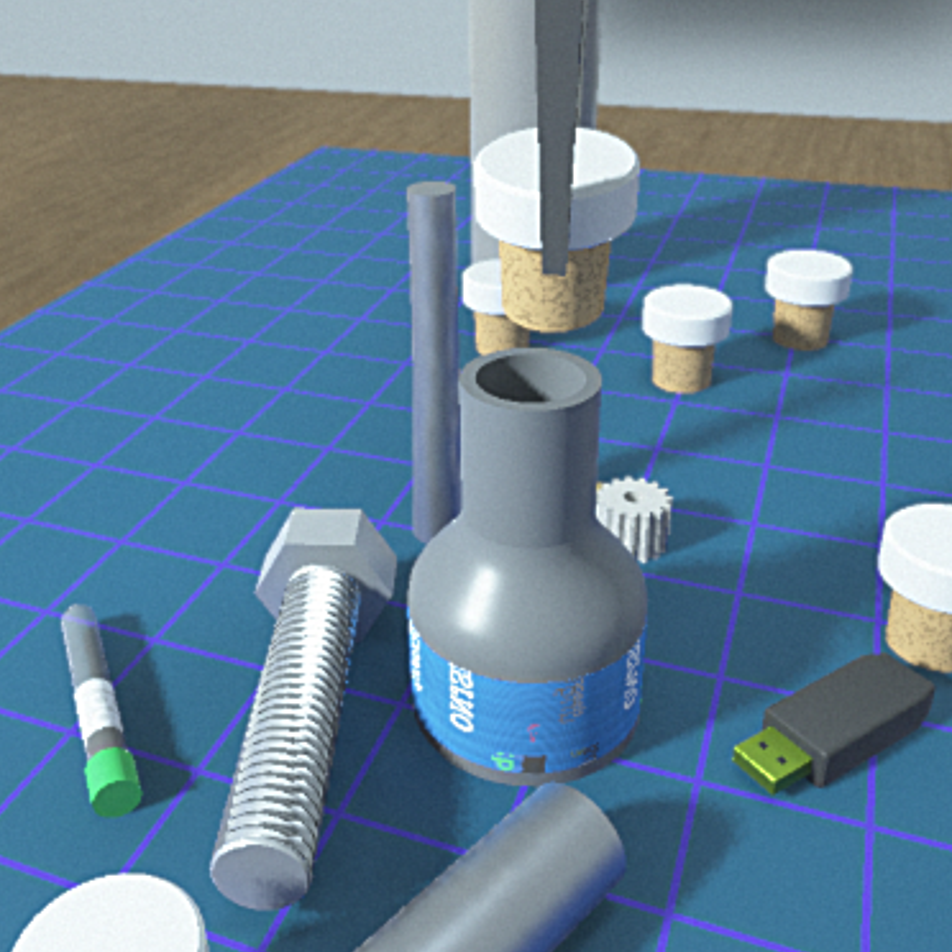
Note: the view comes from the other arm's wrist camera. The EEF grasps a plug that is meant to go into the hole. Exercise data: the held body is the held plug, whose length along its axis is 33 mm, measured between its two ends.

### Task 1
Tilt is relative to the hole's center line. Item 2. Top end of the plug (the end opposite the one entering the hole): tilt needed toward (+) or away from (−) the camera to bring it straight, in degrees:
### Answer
-9°
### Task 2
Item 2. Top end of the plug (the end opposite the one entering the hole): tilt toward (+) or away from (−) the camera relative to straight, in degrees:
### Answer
9°
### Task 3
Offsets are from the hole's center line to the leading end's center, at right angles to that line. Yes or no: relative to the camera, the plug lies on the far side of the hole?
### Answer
Yes
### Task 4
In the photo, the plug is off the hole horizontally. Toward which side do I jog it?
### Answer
The left side
